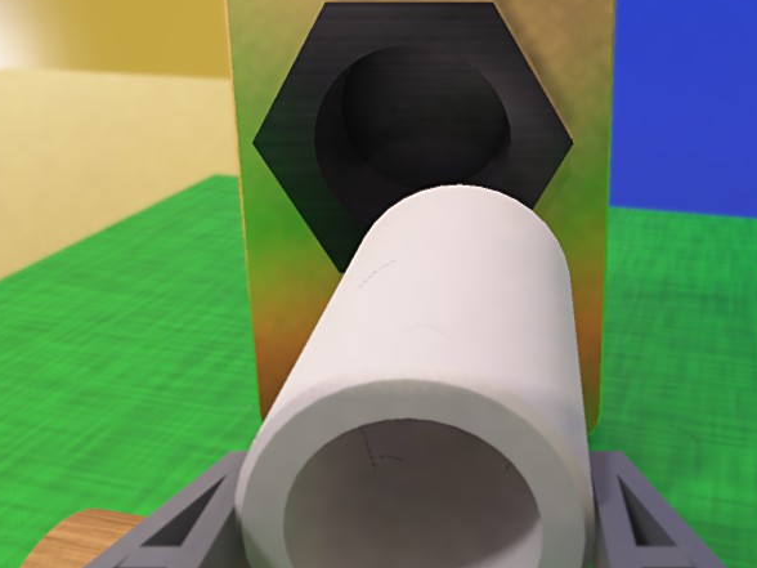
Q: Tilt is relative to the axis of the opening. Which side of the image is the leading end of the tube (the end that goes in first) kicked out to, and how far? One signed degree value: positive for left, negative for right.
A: -2°

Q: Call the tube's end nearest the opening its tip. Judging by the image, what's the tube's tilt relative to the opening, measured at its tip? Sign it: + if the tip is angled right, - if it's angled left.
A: 2°

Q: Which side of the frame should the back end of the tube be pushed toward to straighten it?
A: Right

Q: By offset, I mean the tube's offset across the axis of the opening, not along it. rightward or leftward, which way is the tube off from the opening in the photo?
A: rightward

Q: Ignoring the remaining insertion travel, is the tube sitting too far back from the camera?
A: Yes.

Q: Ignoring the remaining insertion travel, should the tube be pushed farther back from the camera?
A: No.

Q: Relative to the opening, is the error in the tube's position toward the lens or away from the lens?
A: Away from the lens
